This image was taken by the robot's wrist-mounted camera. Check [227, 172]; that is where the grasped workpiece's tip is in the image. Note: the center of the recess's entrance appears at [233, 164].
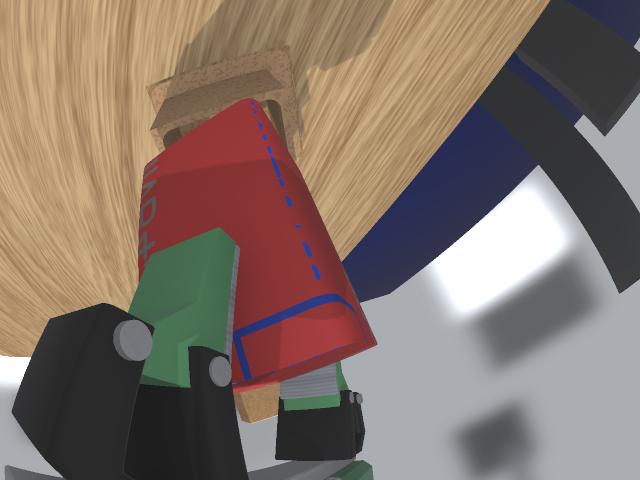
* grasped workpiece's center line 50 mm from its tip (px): [251, 276]
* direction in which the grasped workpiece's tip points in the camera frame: [-0.35, -0.80, 0.48]
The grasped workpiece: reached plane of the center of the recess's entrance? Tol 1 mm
no
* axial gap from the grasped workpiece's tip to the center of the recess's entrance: 13.9 mm
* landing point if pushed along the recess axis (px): [225, 157]
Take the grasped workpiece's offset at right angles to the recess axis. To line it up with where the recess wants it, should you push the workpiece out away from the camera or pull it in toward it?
Push out
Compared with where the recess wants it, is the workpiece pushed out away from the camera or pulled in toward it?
Pulled in
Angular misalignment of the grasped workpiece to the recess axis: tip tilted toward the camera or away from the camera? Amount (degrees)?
toward, 11 deg
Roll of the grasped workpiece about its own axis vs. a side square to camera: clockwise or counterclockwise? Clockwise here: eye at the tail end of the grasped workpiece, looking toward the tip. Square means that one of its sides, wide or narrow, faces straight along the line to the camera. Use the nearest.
counterclockwise
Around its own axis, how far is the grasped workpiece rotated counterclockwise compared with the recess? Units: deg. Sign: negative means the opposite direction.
17
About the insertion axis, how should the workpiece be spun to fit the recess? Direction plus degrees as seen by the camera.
CW 17°
